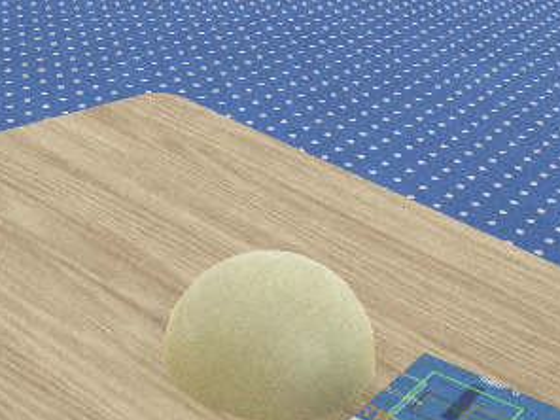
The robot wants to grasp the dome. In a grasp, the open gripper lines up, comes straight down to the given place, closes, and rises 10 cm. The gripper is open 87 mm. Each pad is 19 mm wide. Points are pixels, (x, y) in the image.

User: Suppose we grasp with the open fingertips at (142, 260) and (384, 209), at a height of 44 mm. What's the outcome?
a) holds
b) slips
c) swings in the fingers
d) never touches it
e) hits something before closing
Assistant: d
